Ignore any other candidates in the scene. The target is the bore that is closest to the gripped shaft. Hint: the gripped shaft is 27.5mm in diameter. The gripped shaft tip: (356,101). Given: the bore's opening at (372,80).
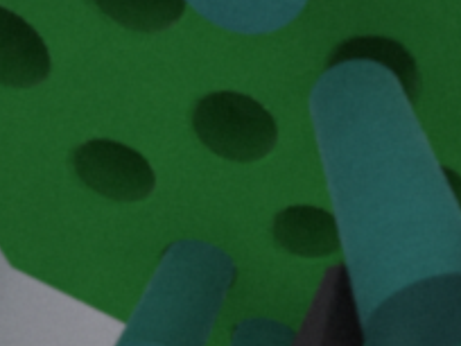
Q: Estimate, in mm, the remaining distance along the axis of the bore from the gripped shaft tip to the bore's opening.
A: 10.4 mm

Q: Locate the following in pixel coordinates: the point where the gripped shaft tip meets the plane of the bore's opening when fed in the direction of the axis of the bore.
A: (360,85)

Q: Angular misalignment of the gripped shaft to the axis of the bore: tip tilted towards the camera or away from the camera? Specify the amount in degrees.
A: 1.1 degrees towards

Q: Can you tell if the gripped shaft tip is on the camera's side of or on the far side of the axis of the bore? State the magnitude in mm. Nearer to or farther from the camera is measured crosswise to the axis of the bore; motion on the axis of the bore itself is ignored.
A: 2.4 mm to the far side

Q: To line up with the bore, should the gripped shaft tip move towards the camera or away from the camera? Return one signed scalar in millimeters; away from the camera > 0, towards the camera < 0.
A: -2.4

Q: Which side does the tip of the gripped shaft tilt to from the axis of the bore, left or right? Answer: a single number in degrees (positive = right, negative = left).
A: -18.1

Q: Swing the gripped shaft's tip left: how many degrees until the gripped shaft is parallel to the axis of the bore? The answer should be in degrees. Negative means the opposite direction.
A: -18.1
